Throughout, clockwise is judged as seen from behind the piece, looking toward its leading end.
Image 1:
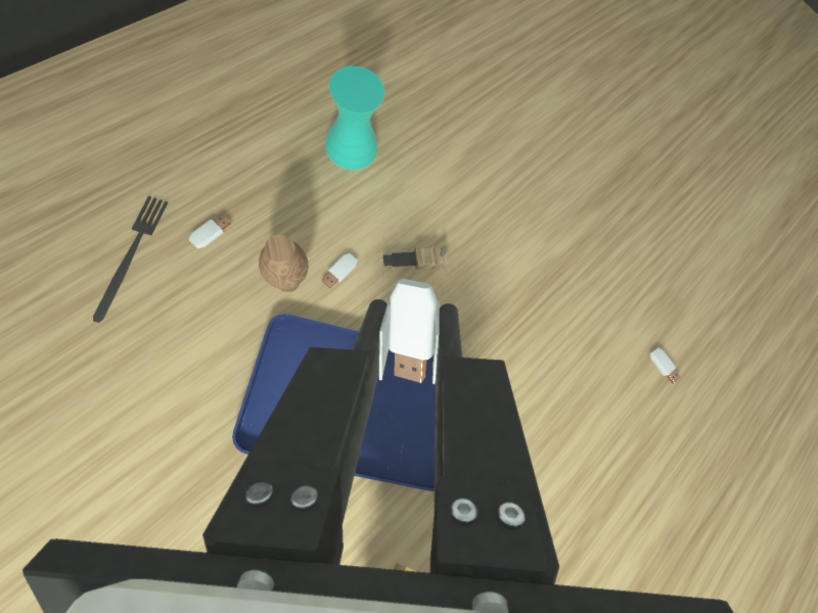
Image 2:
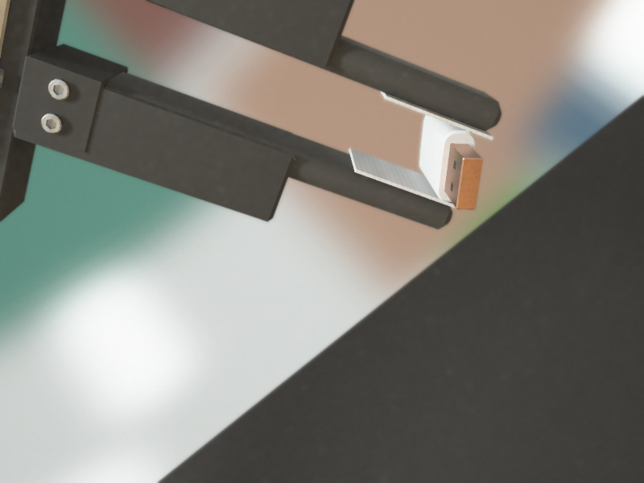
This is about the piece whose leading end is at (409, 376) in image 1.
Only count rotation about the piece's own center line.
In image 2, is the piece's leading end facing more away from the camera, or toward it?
Toward
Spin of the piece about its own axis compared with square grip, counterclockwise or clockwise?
Clockwise
